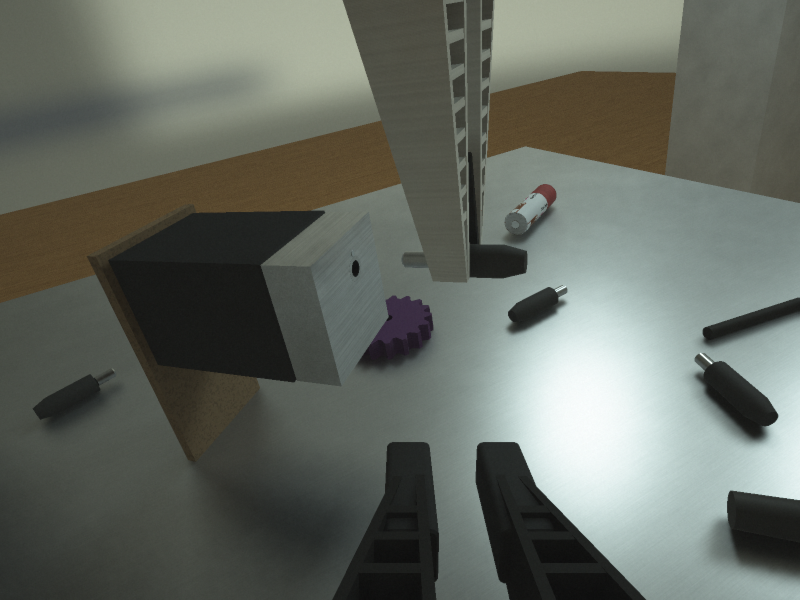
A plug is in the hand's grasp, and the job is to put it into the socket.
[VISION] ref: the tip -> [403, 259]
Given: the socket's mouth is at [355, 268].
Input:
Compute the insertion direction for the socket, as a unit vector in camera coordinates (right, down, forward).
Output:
[-0.93, -0.05, 0.37]

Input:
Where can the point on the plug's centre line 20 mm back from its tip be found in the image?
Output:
[460, 260]

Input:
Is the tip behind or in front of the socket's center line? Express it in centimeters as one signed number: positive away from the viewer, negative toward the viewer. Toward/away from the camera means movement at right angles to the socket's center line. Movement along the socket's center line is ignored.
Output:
0.4

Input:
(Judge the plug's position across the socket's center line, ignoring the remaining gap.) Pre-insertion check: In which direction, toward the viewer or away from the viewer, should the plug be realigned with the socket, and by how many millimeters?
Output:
Toward the viewer, 4 mm

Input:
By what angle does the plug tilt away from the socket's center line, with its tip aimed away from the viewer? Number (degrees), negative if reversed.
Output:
0

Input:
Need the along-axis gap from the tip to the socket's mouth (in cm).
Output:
1.6

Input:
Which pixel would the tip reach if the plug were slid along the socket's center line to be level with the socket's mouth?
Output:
[361, 258]

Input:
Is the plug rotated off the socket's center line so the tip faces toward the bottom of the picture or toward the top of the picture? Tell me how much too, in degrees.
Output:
0°

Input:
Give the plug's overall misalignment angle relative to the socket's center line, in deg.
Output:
0
